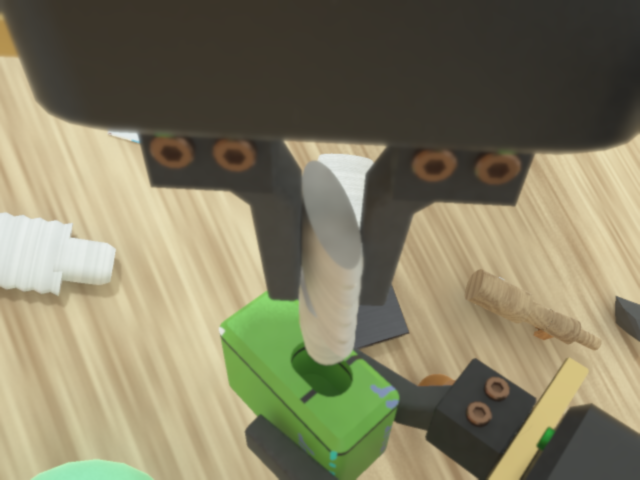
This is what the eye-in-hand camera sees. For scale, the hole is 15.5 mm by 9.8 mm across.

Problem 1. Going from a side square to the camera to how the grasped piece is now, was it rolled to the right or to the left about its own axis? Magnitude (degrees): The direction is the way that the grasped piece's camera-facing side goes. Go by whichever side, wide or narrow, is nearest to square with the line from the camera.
Right, 16°
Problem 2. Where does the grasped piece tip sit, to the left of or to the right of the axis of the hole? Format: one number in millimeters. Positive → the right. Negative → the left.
0
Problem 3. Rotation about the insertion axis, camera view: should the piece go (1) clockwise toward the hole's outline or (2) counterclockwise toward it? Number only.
2
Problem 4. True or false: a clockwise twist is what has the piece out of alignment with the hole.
True
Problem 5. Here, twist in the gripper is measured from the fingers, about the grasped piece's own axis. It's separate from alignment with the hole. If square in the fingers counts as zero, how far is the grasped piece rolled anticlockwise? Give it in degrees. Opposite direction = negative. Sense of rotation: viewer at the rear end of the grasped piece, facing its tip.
17
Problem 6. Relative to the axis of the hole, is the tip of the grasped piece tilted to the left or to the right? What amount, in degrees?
0°
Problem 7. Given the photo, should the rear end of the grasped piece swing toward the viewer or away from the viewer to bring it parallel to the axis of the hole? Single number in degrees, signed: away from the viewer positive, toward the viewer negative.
0
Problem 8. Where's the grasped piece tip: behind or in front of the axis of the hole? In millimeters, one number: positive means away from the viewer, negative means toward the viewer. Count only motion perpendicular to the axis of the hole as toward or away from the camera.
2
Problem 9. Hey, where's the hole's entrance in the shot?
[321, 367]
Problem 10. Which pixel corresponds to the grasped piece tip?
[324, 339]
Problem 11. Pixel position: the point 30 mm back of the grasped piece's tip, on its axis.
[328, 249]
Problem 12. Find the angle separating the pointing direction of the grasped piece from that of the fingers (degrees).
0°
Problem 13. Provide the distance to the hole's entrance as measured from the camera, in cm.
14.1 cm
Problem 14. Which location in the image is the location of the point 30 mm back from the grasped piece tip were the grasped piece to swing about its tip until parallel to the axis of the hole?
[329, 249]
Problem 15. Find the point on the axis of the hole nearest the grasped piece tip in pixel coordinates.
[322, 349]
